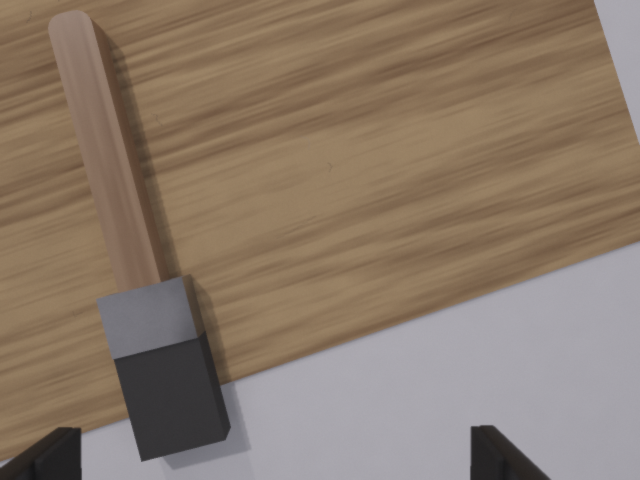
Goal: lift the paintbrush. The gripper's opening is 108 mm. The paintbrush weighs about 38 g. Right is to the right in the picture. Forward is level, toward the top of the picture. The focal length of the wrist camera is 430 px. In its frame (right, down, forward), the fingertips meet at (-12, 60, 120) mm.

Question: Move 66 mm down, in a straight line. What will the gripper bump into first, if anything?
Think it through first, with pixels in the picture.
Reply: Path of the gripper's tip: (277, 455) to (290, 374)
Height above the table: 72 mm to 6 mm
After 60 mm, a finger hits the paintbrush at (159, 398).
Answer: The paintbrush

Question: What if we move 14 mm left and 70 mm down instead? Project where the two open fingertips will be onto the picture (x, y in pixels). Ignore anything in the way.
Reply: (135, 372) and (380, 371)
